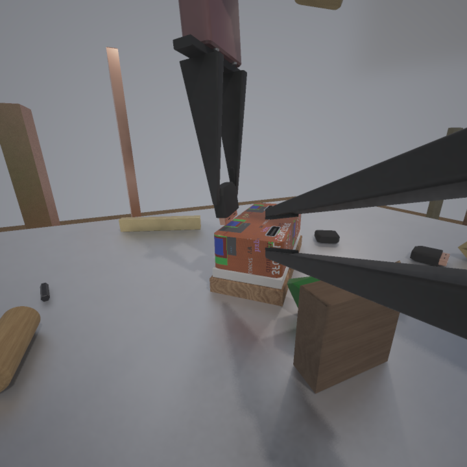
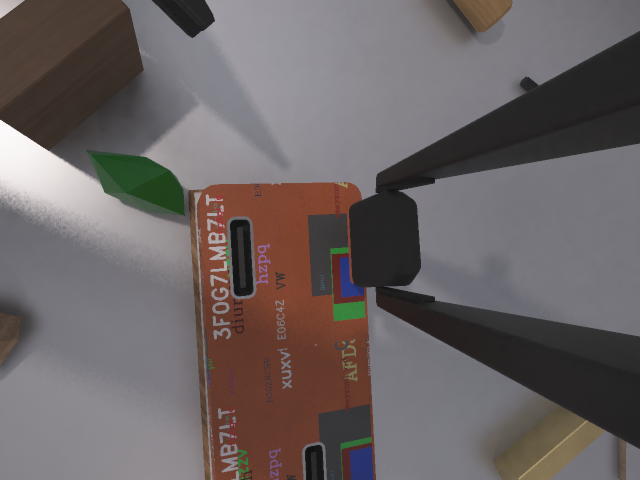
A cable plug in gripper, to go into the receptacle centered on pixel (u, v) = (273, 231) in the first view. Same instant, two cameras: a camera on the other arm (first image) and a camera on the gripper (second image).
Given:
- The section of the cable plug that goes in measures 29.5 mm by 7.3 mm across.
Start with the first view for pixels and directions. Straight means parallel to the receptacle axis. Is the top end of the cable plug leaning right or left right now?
Left
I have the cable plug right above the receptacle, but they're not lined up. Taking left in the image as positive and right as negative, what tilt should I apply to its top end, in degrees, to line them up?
-7.6°
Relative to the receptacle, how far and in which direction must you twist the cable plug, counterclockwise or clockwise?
Twist it 3.2° counterclockwise.
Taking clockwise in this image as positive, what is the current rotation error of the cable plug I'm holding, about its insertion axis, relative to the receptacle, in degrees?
+3.2°
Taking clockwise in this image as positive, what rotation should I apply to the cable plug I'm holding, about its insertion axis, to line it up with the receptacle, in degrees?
-3.2°
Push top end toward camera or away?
away
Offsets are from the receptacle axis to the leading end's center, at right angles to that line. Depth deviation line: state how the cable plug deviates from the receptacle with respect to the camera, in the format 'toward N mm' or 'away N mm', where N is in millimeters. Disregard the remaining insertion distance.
away 11.3 mm
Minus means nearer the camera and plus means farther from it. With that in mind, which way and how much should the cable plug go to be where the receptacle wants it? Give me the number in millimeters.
-11.3 mm
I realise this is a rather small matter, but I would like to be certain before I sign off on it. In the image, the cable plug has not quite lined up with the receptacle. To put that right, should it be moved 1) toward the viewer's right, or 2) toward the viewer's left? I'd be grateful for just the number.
1
